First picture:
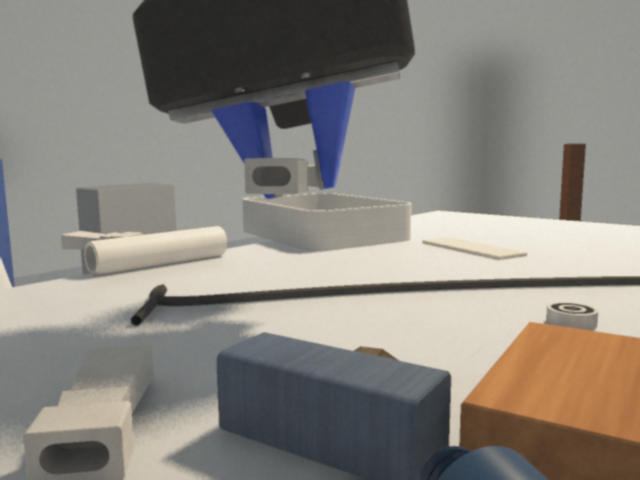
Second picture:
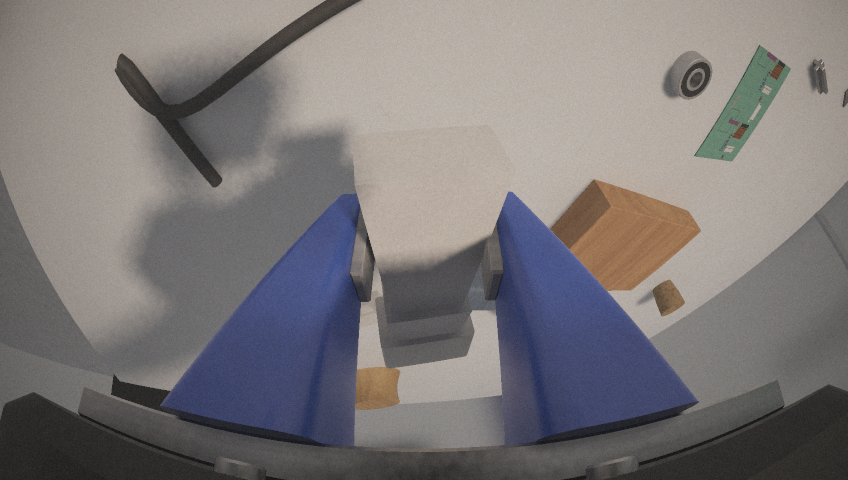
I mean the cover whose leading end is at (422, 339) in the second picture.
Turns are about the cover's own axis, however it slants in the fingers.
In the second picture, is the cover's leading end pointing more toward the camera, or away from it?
away
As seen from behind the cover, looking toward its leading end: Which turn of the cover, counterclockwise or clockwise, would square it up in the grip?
clockwise
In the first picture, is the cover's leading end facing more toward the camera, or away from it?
toward
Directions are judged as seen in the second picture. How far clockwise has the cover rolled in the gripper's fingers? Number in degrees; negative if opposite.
-10
